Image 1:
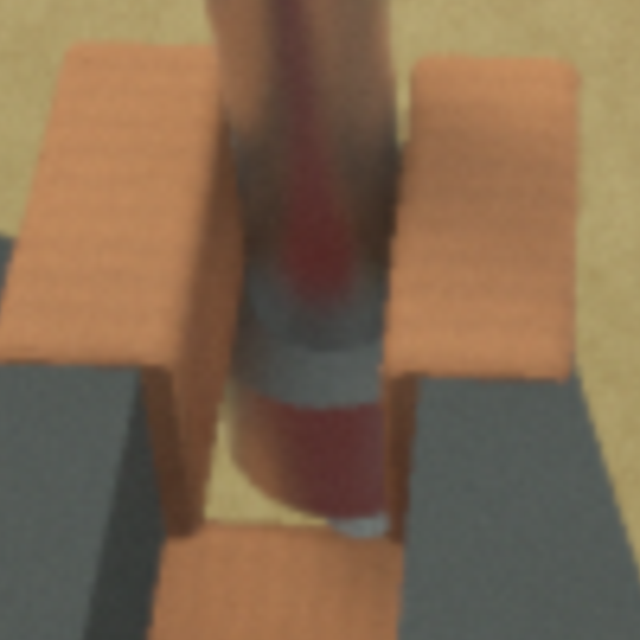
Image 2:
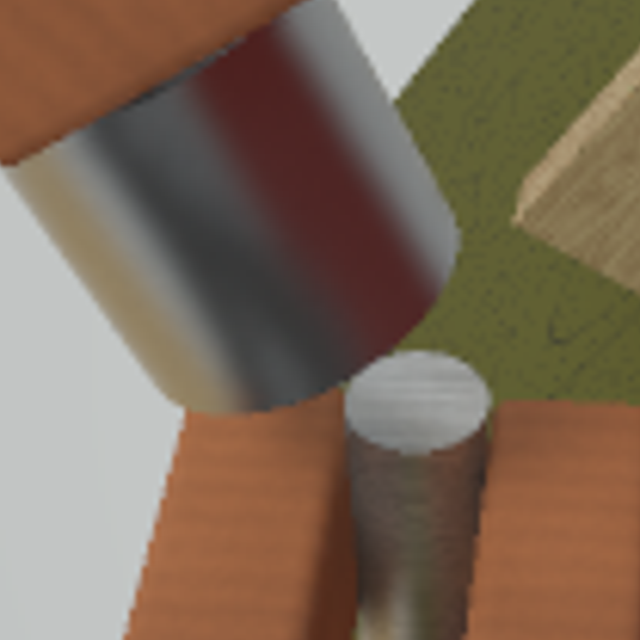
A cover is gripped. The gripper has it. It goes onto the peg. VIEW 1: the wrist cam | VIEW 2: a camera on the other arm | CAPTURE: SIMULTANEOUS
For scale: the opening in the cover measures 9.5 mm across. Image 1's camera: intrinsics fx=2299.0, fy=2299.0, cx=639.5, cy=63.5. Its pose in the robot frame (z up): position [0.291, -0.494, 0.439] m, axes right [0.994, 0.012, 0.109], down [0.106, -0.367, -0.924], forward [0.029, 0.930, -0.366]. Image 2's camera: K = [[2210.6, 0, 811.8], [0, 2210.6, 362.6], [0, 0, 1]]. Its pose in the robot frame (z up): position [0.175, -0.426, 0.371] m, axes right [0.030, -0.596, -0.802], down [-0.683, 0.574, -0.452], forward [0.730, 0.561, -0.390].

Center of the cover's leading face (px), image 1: (349, 396)
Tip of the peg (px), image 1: (365, 480)
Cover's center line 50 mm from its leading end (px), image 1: (307, 65)
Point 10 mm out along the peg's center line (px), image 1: (356, 481)
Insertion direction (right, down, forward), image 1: [-0.05, 0.17, 0.99]
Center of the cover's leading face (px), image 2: (302, 293)
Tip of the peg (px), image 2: (417, 400)
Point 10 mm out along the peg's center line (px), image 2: (412, 285)
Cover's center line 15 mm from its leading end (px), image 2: (185, 106)
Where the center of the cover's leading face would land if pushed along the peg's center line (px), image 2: (312, 406)
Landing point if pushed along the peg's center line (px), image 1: (358, 399)
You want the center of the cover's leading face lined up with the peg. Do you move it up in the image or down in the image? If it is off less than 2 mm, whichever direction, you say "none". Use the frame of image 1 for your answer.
Down
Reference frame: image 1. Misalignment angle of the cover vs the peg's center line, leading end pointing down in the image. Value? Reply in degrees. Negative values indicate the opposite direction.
22
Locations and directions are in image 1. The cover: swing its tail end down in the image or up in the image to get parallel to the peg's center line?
Down
